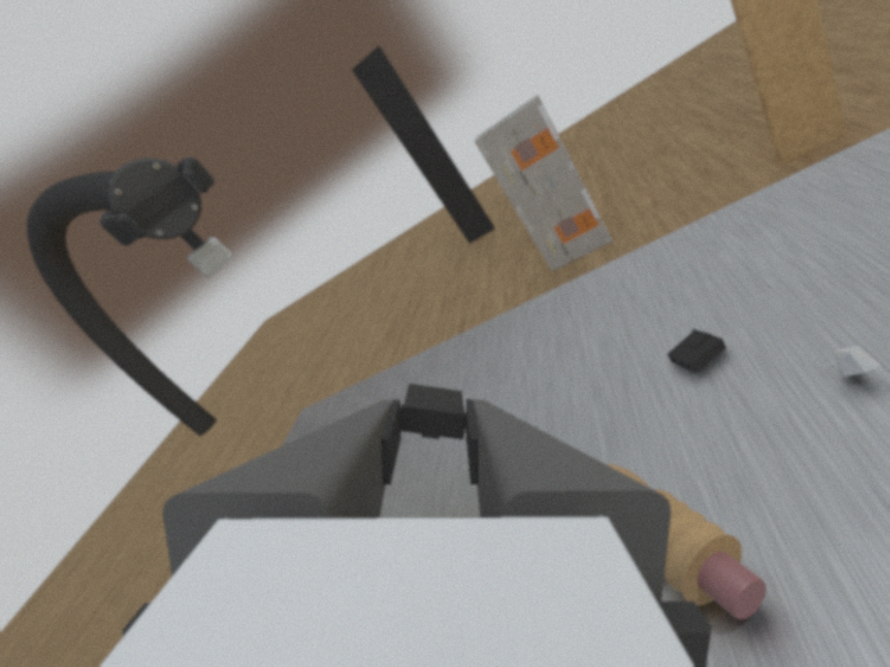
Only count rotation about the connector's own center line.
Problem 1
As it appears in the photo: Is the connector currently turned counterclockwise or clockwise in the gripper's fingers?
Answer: clockwise
